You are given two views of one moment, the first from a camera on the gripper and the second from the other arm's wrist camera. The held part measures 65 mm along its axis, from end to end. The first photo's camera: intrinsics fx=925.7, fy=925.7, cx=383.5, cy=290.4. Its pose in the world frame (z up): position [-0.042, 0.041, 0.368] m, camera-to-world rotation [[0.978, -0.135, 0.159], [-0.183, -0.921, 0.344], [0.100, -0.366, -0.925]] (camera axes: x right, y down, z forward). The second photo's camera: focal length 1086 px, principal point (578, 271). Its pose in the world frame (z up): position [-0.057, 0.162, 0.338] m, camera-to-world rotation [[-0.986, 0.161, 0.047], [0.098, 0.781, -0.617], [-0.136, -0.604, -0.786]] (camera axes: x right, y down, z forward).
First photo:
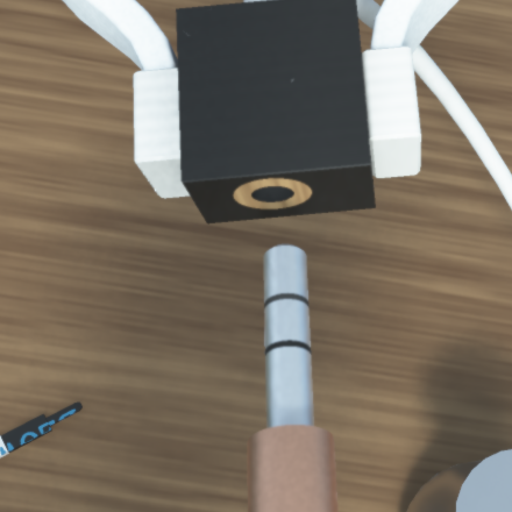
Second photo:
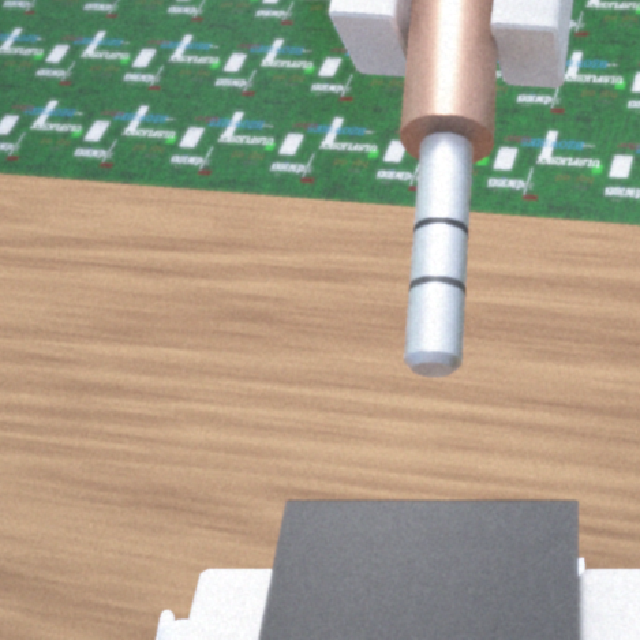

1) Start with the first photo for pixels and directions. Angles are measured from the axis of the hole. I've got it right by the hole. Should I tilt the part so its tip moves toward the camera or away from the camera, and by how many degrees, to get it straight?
Tip toward the camera, 15°
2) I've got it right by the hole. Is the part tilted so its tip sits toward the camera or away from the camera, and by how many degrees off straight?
Tip away from the camera, 15°
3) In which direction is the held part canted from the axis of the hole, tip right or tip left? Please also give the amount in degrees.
Right, 1°
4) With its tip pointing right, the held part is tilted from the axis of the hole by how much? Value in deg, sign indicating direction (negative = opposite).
1
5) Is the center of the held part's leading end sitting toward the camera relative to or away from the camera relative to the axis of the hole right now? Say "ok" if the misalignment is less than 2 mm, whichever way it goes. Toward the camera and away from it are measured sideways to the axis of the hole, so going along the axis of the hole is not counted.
Toward
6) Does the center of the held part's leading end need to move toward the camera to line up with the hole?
No
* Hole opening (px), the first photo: (272, 194)
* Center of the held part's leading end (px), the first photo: (284, 252)
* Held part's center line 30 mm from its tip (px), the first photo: (290, 441)
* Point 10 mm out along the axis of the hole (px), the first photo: (276, 251)
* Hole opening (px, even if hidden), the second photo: (455, 538)
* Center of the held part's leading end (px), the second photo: (432, 369)
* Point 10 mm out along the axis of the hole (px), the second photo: (462, 459)
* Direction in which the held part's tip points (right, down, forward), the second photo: [0.00, 0.89, -0.46]
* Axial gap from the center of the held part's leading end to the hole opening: 14.2 mm
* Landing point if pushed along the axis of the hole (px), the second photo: (419, 482)
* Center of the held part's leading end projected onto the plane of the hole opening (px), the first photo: (279, 164)
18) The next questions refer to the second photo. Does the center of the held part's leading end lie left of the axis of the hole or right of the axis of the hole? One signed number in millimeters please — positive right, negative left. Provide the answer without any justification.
-4.3
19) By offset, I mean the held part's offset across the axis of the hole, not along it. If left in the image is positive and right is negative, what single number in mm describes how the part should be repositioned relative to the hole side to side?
-4.3 mm
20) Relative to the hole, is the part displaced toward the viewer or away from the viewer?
Toward the viewer
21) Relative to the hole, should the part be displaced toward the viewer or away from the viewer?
Away from the viewer
